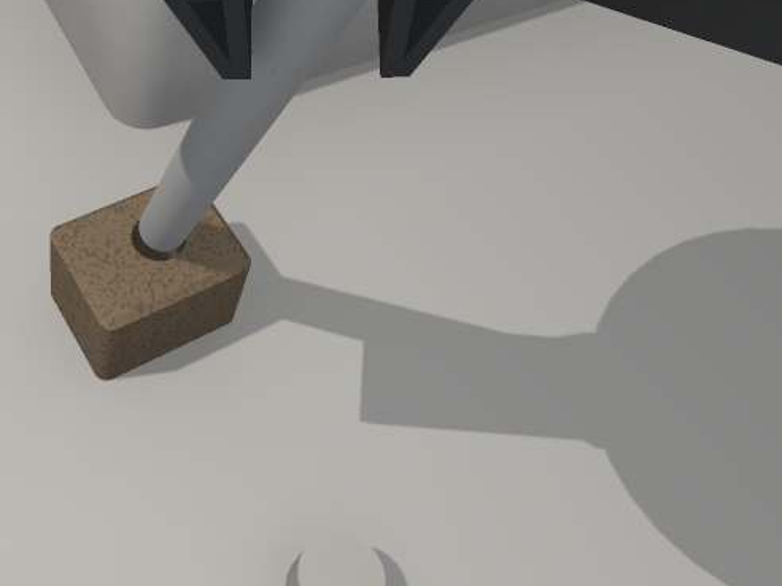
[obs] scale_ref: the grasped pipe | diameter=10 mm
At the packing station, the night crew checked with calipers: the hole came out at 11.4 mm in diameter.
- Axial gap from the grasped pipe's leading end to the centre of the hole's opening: 3.8 mm
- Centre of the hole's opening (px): [158, 237]
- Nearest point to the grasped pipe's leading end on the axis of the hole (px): [160, 227]
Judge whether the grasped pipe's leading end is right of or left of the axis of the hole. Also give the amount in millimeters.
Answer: Right, 0.6 mm
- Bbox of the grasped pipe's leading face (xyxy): [139, 204, 187, 251]
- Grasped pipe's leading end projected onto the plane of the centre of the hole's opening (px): [161, 237]
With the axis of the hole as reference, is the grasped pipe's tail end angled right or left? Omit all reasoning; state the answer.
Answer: Right
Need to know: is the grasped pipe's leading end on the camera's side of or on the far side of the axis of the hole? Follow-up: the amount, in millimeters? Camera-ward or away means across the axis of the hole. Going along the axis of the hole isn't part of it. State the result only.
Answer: Far side, 0.1 mm
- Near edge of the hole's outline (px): [154, 260]
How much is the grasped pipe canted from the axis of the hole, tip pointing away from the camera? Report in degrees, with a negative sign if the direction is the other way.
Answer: 17.8
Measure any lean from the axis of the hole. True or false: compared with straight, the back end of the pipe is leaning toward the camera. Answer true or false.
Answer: true
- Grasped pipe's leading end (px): [163, 227]
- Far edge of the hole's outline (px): [162, 215]
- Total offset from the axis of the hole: 0.6 mm
